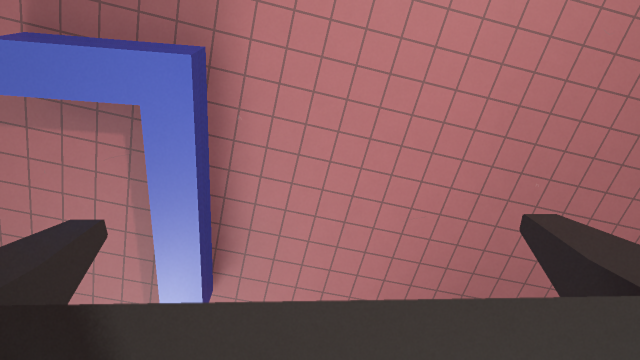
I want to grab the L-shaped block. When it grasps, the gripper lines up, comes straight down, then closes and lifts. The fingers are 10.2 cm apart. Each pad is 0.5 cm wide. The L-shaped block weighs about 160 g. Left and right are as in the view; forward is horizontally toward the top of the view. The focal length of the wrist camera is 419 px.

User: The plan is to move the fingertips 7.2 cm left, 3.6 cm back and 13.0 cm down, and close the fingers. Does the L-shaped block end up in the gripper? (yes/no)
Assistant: yes
